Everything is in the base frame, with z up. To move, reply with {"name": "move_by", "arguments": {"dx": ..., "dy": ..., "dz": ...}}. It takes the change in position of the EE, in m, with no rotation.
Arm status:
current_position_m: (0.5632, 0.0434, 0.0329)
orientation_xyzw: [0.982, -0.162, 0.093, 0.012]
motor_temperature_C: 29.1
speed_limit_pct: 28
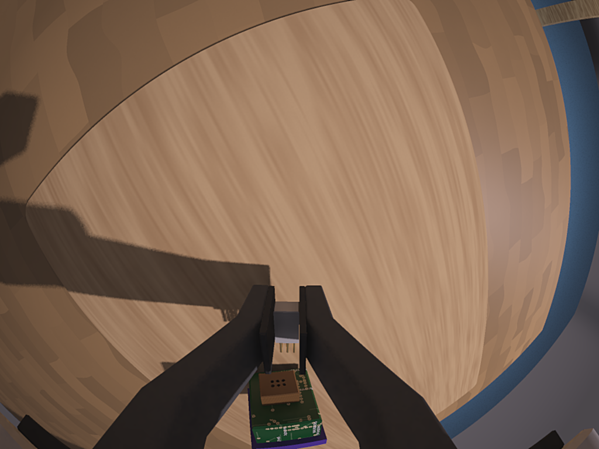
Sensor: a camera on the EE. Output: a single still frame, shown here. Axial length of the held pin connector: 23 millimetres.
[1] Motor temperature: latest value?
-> 29.1 C
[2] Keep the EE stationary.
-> {"name": "move_by", "arguments": {"dx": 0.0000, "dy": 0.0000, "dz": 0.0000}}
